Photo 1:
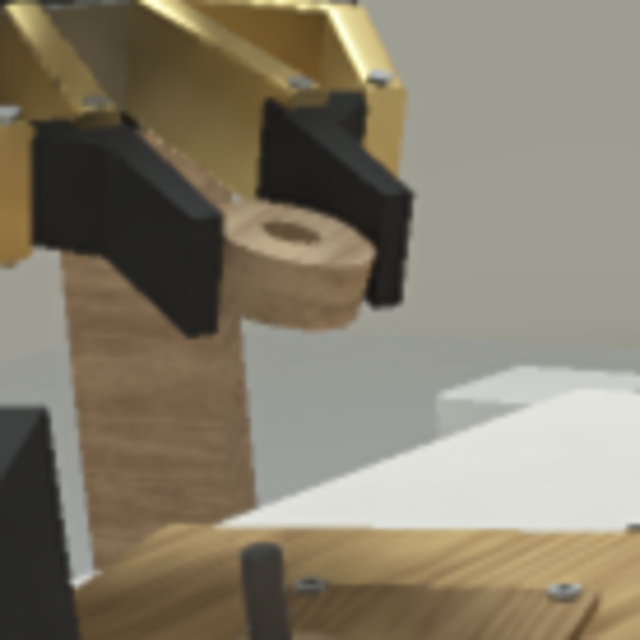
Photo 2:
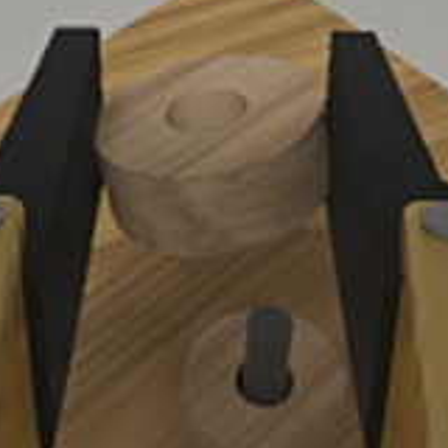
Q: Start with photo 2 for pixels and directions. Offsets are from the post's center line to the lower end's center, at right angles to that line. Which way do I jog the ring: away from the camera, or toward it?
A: away
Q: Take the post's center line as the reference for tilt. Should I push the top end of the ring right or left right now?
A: Right
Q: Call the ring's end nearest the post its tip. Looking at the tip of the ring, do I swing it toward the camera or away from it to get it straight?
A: Away
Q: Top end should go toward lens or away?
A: toward
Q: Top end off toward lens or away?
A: away
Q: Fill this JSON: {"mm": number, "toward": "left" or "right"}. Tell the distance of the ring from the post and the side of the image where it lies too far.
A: {"mm": 7, "toward": "left"}
